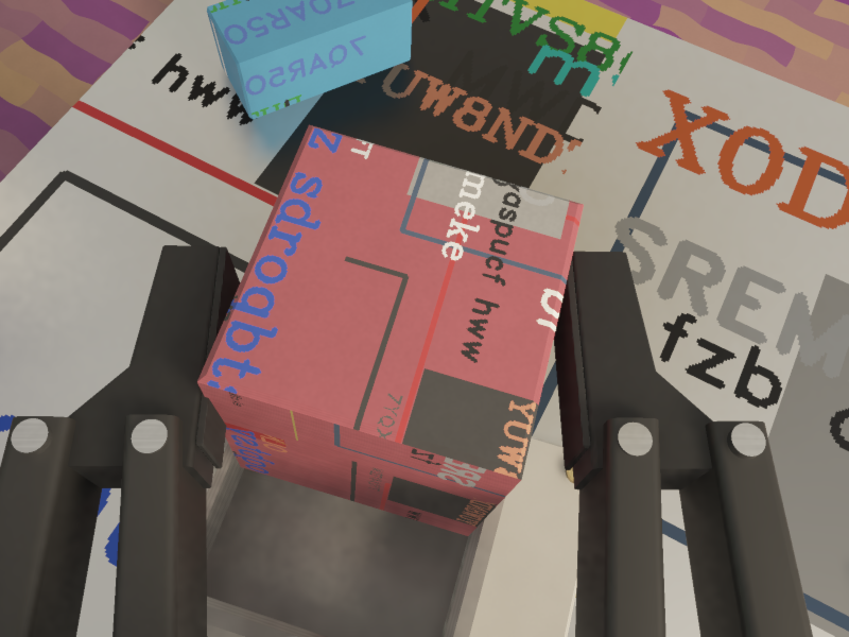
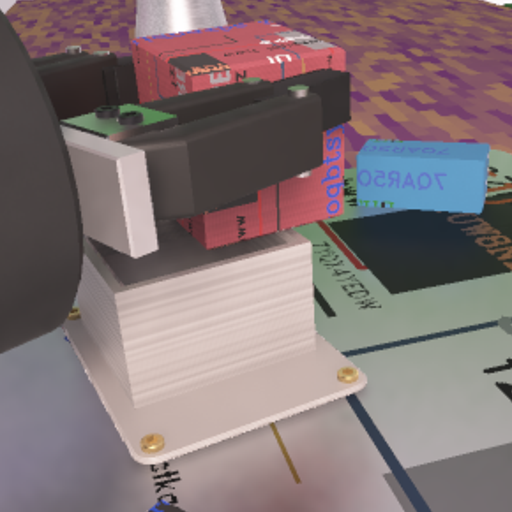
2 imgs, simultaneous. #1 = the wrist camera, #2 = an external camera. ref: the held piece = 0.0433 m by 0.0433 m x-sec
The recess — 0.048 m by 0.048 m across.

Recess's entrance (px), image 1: (348, 497)
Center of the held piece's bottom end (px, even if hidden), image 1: (388, 394)
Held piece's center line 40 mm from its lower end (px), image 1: (402, 308)
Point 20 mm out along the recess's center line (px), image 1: (342, 470)
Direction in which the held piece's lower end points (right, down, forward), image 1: [-0.09, 0.41, 0.91]
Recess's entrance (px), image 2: (180, 231)
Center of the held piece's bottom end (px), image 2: (243, 206)
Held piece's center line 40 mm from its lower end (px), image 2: (236, 73)
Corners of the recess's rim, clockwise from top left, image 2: (78, 223), (222, 191), (290, 240), (125, 283)
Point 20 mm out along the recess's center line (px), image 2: (171, 166)
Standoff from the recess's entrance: 0.35 cm
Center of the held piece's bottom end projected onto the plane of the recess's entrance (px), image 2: (244, 217)
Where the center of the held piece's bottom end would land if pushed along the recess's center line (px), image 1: (388, 400)
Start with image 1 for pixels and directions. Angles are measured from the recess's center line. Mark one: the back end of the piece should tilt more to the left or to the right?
left
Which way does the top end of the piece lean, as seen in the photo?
Right
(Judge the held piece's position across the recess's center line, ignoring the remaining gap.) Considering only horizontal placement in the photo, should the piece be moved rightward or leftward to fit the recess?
It should be moved leftward.
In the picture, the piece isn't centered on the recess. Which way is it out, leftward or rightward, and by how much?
Rightward, 9.4 mm
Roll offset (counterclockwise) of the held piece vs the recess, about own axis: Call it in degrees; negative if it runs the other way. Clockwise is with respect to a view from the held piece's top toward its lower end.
1
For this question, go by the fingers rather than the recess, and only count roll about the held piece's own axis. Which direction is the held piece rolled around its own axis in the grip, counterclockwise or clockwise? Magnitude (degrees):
Clockwise, 16°
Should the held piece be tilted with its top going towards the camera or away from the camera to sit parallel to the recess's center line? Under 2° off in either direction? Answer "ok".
ok
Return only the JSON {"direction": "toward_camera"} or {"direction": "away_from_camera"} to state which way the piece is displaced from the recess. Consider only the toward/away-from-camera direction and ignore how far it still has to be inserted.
{"direction": "away_from_camera"}
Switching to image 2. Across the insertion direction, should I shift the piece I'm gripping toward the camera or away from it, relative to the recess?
I should shift it toward the camera.
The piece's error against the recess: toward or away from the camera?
Away
